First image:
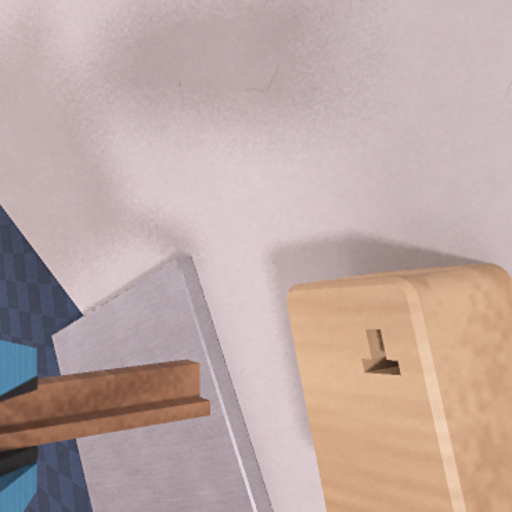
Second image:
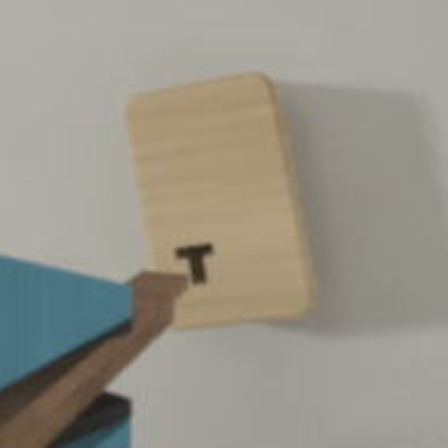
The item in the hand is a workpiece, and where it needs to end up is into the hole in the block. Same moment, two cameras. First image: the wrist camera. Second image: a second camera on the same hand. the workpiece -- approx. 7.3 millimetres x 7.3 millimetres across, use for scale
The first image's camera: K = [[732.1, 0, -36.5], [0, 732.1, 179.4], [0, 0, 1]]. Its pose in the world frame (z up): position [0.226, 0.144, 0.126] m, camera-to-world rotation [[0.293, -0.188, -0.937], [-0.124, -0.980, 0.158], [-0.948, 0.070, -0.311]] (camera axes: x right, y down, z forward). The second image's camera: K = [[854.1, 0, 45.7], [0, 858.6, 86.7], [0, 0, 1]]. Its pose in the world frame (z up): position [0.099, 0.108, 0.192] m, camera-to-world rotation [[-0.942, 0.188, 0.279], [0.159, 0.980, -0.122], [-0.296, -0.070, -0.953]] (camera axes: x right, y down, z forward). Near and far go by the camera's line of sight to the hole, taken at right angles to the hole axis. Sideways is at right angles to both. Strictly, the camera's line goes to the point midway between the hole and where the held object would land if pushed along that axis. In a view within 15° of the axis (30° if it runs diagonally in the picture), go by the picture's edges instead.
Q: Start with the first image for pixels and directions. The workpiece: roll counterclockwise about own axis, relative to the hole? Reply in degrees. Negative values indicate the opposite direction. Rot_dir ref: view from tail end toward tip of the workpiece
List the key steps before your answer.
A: Across its tip, its midline runs from (194, 361) to (194, 408)
Matched to the hole, that would run from (191, 360) to (197, 409)
So it's rolled about 11° clockwise
Final answer: -11

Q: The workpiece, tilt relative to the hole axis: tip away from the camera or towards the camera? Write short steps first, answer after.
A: Tip at (194, 384)
30 mm back along its center line: (25, 409)
If it were straight, that would be at (16, 417)
The difference has a component of 9.3 px towards the camera
At about 2.45 px/mm, that's 9.3 / 2.45 = 3.8 mm
Its tail end leans asin(3.8 / 30) = 7° that way, so its tip points away from the camera
Final answer: away

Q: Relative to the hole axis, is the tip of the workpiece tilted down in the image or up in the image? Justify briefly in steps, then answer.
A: Tip at (194, 384)
30 mm back along its center line: (25, 409)
If it were straight, that would be at (16, 417)
The difference has a component of 6.0 px up in the image
At about 7.49 px/mm, that's 6.0 / 7.49 = 0.8 mm
Its tail end leans asin(0.8 / 30) = 2° that way, so its tip points down in the image
Final answer: down
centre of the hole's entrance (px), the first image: (377, 351)
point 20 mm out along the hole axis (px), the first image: (282, 369)
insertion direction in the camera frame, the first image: [0.95, -0.07, 0.31]
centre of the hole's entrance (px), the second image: (196, 264)
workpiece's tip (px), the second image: (166, 295)
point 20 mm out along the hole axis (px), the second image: (181, 279)
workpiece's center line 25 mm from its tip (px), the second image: (112, 340)
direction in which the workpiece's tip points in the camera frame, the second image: [0.40, 0.00, 0.92]
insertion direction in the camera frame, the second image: [0.30, 0.07, 0.95]
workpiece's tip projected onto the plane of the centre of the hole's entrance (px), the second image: (196, 265)
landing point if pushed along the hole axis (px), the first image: (377, 350)
